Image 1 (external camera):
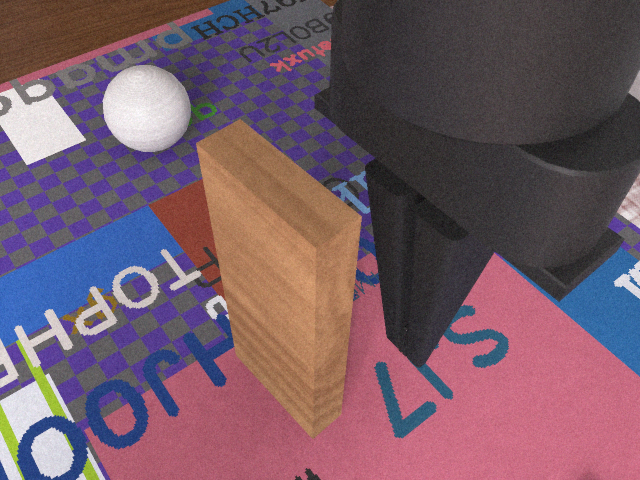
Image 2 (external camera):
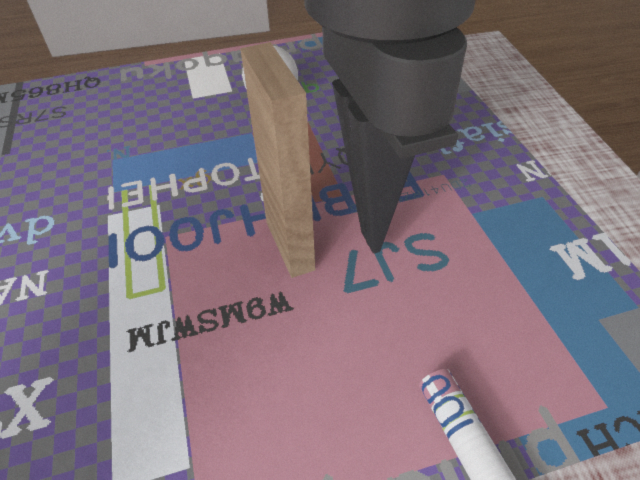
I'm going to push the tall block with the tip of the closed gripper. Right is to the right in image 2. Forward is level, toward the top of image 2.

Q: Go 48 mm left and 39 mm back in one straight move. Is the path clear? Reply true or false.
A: false
